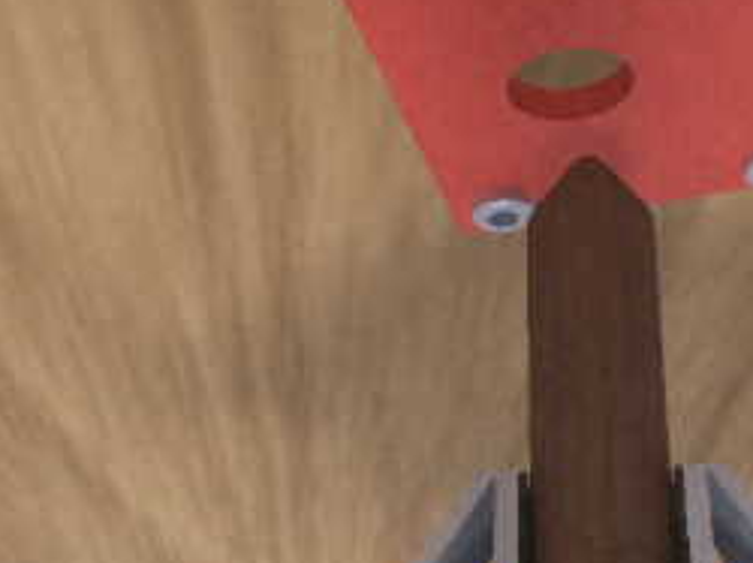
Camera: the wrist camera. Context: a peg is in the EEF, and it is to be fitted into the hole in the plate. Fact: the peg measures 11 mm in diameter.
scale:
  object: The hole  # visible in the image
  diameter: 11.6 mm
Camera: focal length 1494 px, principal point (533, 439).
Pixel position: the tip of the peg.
(587, 168)

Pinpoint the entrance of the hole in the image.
(570, 85)

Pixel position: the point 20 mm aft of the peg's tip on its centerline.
(595, 357)

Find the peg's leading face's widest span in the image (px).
36

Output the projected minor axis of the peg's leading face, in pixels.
24

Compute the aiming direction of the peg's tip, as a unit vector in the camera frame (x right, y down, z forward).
[-0.01, -0.86, 0.50]

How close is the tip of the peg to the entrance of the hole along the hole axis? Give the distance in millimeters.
8.6 mm

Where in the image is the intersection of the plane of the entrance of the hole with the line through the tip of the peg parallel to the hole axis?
(579, 85)

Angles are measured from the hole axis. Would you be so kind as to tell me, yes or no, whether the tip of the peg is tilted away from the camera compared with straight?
Yes

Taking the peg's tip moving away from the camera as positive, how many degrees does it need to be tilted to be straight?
-11°

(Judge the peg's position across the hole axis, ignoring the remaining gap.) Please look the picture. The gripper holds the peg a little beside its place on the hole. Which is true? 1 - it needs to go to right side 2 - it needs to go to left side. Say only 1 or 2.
2
